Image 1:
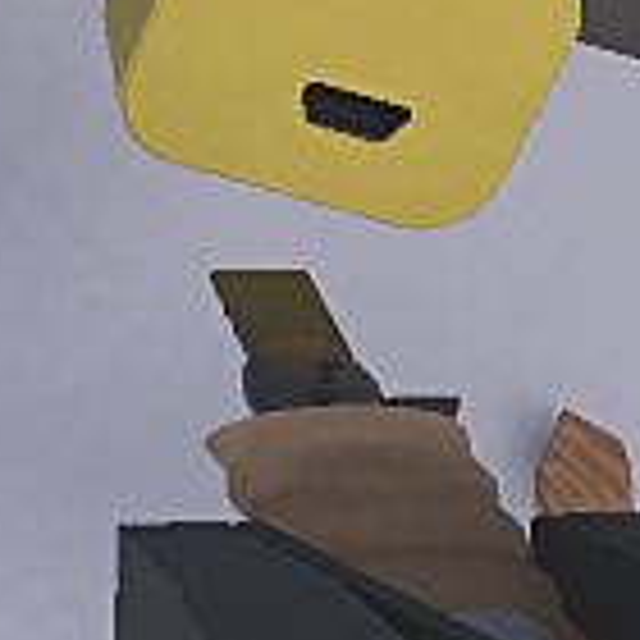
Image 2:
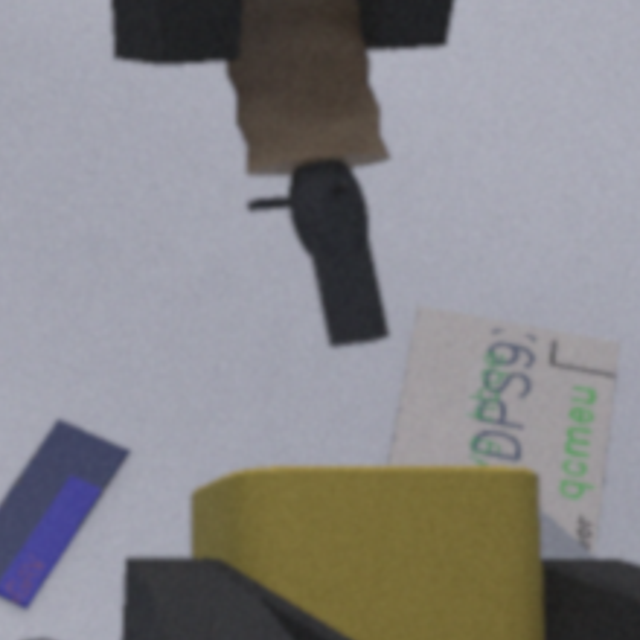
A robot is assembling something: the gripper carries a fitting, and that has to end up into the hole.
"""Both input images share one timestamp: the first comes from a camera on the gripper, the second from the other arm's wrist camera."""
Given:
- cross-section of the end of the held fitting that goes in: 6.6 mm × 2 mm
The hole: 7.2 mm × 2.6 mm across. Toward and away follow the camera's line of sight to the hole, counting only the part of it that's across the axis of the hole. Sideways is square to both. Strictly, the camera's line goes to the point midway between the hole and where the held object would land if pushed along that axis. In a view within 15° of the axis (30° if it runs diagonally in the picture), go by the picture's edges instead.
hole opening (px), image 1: x=352, y=114
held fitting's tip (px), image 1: x=255, y=282
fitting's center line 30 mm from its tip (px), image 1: x=398, y=560
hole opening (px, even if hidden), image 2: x=325, y=485
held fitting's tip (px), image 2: x=356, y=343
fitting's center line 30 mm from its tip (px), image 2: x=295, y=49
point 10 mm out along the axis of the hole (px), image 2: x=322, y=379
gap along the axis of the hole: 14.9 mm
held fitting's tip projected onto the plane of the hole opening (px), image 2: x=360, y=495
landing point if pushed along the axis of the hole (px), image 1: x=229, y=181
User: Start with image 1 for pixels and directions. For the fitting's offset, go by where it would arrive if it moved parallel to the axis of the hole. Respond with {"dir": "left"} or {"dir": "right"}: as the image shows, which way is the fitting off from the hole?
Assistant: {"dir": "left"}
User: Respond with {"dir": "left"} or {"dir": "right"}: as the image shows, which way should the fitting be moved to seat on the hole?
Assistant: {"dir": "right"}
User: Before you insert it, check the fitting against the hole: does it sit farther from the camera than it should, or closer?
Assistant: Farther
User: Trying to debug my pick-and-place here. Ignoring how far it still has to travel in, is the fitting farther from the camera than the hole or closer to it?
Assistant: Farther
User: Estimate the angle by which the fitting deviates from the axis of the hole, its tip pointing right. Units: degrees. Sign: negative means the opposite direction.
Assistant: -7
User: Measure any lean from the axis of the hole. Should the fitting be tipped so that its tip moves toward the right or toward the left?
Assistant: Its tip should move toward the right.
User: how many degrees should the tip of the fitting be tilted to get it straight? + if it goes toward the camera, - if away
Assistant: -7°
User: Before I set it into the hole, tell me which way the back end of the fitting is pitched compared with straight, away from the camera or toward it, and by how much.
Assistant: Away from the camera by 7°
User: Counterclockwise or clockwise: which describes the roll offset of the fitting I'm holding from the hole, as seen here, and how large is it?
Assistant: Counterclockwise, 14°.
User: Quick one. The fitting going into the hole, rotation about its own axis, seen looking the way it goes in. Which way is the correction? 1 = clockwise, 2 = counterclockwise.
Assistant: 1
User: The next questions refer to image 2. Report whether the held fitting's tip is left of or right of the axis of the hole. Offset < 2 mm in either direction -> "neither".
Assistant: right
